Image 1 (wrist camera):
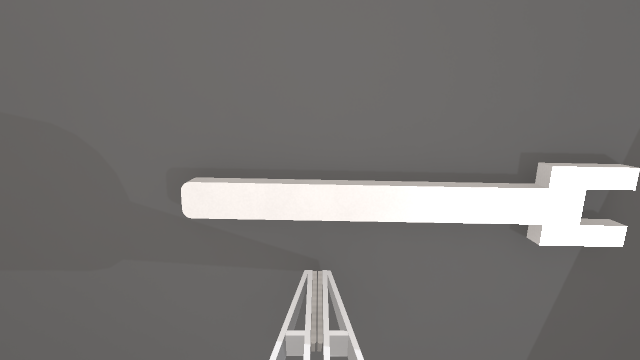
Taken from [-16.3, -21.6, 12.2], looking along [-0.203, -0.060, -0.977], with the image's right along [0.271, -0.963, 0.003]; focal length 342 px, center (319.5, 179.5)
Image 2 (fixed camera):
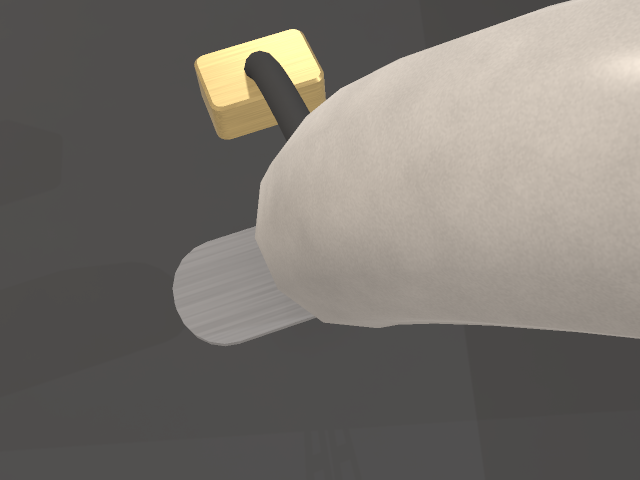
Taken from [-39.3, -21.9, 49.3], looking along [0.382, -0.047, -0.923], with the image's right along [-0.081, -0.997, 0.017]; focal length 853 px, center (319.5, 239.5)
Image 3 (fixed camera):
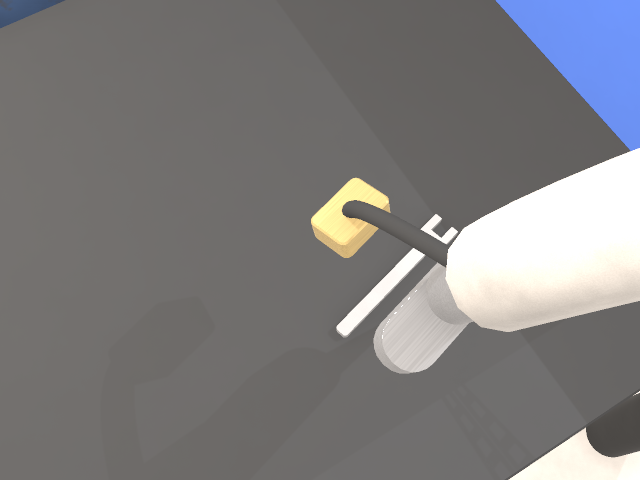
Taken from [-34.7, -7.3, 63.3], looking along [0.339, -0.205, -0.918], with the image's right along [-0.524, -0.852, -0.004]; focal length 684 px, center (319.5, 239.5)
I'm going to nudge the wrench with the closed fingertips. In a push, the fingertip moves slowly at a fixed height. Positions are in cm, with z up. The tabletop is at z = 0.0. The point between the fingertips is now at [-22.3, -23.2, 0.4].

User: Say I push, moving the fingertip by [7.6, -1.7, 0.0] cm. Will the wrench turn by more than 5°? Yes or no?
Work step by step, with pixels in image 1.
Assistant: The push goes from [317, 274] to [427, 86].
In image 1, it goes mostly up.
The center of mass is at [425, 201].
The push's line passes left of the center of mass.
Pushing up, left of the center of mass, turns it clockwise.
Answer: Yes
